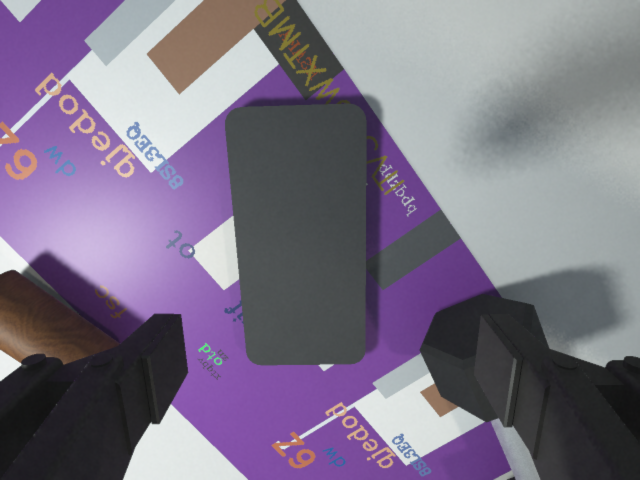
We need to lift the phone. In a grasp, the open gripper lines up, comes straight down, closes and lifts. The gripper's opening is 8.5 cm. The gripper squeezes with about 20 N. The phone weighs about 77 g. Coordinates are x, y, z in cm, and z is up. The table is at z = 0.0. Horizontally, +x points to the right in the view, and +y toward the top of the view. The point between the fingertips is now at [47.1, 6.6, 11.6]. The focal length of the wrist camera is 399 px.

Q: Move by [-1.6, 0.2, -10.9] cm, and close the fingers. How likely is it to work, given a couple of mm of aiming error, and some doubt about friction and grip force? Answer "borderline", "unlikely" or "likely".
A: borderline
